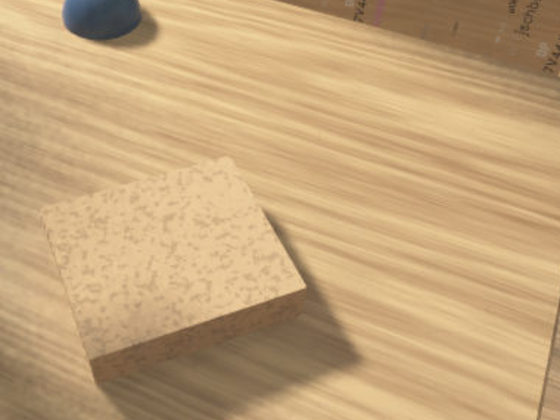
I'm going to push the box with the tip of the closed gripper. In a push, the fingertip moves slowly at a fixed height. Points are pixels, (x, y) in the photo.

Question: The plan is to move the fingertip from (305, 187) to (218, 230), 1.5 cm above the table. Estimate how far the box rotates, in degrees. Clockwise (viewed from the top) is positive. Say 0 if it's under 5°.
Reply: 0
